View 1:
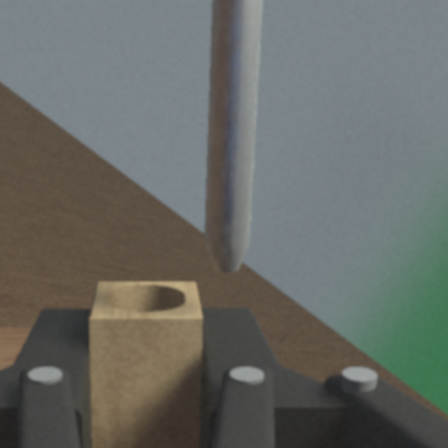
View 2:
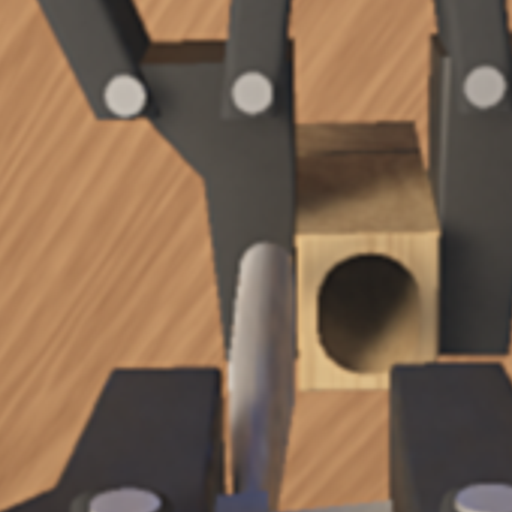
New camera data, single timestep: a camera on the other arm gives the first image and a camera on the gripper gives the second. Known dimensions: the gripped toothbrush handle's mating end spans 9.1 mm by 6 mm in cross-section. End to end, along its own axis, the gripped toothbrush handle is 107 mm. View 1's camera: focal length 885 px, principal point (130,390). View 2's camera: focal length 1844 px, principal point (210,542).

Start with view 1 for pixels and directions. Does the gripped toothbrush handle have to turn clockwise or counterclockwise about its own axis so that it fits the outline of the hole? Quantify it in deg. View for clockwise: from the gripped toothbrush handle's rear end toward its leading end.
6 degrees clockwise
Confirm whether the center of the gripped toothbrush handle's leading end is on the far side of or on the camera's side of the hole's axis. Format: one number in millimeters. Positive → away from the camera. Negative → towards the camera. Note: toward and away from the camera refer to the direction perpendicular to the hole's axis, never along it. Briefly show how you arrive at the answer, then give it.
View 1: leading end at (225,266), hole at (145,297)
View 2: leading end at (269,272), hole at (368,314)
Let g be the gap along the axis, d the offset away from view 1's camera, and s the offset to the right in view 1
s ≈ 12.1 mm
In view 1 it looks 4.5 mm out along the axis: 0.96 g + 0.28 d - 0.01 s = 4.5
In view 2 it looks -6.2 mm out along the axis: 0.35 g + 0.93 d - 0.13 s = -6.2
Solving: g = 7.0 mm, d = -7.6 mm
Answer: -7.6
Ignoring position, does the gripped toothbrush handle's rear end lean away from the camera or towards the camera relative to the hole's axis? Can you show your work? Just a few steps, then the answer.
If it were straight, the gripped toothbrush handle would be seen about 76° from end-on
It's seen about 72° from end-on
Its rear end leans 76 - 72 = 4° towards the camera, so its leading end points away from the camera
Answer: towards
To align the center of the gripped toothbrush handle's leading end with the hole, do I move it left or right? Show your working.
Leading end at (225,266), hole at (145,297)
Gap along the axis ≈ 7.0 mm
Pushed straight in, it lands at (223,312)
Its miss has a component of 77.8 px right
Scale that way ≈ 6.41 px/mm
Offset = 77.8 / 6.41 = 12.1 mm
Answer: left
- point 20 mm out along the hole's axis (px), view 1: (145,170)
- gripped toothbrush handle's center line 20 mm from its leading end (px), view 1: (231,128)
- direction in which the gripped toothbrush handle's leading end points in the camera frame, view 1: [0.00, 0.90, 0.43]
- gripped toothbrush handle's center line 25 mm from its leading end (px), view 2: (265,336)
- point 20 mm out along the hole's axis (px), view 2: (374,376)
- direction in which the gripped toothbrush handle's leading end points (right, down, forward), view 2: [0.05, -0.40, 0.92]
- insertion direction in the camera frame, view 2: [0.04, -0.46, 0.89]
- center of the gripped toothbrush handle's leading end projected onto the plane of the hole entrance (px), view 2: (270,253)
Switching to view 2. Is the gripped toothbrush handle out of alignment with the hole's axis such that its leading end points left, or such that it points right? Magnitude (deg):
0 degrees
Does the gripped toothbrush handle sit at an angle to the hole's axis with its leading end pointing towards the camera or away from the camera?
away
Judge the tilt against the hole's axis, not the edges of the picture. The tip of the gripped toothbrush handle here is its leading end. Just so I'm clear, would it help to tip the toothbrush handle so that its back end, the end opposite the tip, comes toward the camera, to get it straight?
No
